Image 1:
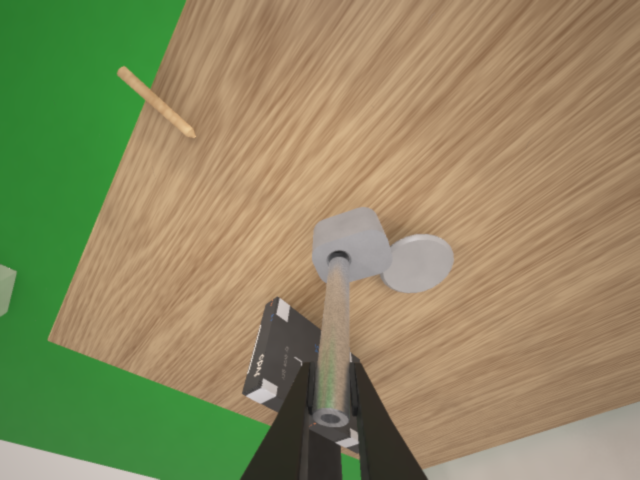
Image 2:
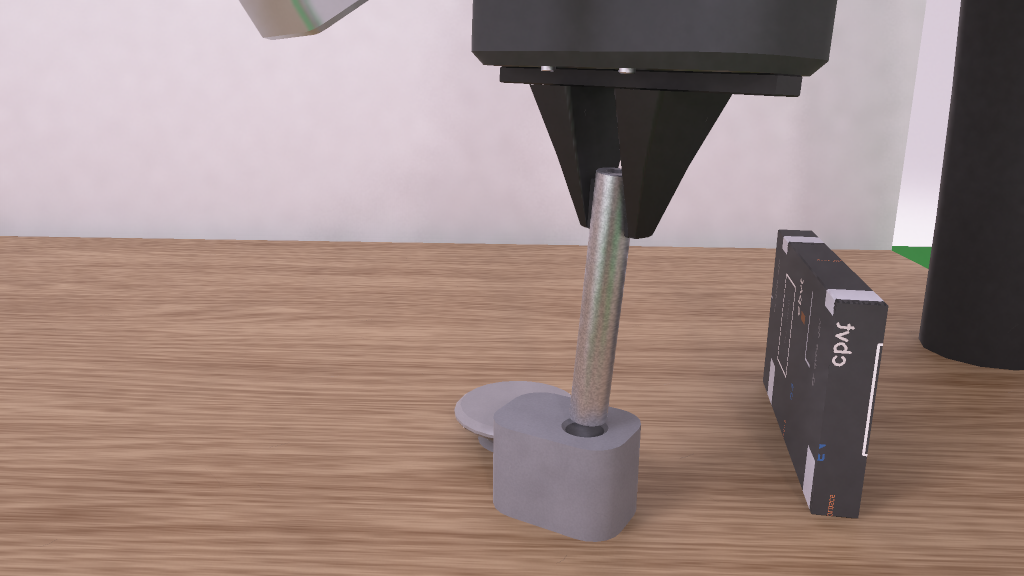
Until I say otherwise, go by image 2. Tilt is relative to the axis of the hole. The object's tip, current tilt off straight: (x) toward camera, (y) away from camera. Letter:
y
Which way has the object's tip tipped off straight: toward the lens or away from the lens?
Away from the lens, by 3°.
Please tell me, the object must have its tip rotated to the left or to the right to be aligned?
To the right.
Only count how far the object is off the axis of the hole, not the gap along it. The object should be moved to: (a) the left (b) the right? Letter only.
a
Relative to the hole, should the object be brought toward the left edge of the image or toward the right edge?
It should be brought toward the left edge.
